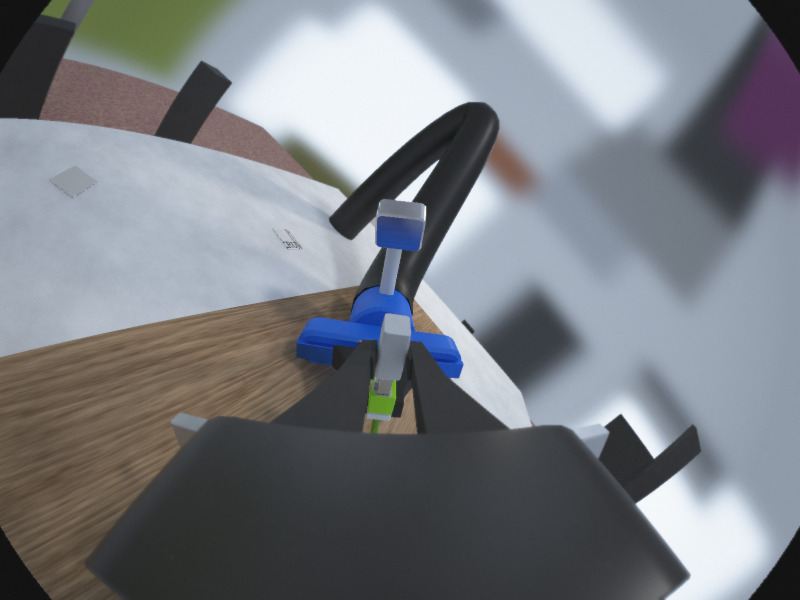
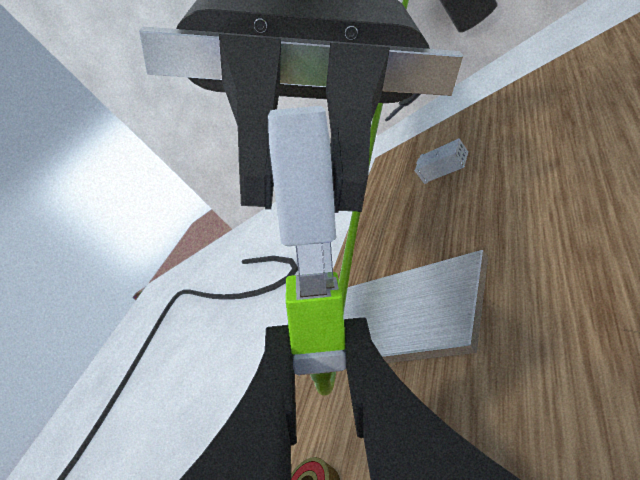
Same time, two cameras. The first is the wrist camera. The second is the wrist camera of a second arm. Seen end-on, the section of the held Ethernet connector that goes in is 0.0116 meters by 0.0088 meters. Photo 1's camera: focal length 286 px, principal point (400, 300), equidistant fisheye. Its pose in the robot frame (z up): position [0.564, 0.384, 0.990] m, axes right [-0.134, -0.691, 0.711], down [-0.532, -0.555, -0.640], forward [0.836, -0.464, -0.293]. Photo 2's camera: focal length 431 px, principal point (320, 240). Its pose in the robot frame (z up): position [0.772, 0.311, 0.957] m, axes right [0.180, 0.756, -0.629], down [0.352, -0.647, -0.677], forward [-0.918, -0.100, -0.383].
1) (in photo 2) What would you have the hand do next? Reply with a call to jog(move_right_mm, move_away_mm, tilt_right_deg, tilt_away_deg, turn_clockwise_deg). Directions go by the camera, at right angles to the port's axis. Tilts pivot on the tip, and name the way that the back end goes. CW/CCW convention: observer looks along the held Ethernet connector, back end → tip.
jog(-0.1, 0.0, 0, 0, 0)
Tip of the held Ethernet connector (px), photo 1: (383, 386)
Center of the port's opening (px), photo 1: (383, 387)
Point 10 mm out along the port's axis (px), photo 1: (386, 375)
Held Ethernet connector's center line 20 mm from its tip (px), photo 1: (389, 361)
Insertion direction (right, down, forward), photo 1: [-0.18, 0.84, 0.51]
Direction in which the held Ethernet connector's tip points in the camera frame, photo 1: [-0.18, 0.84, 0.51]
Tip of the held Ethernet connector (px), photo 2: (312, 285)
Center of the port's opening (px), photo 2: (312, 285)
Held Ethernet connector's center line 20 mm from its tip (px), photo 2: (306, 214)
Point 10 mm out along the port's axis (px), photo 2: (309, 251)
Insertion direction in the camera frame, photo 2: [0.08, 0.93, 0.37]
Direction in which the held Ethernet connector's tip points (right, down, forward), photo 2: [0.08, 0.93, 0.37]
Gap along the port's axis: 0.2 mm
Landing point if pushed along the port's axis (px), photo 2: (312, 285)
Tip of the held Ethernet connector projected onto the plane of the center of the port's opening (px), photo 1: (383, 386)
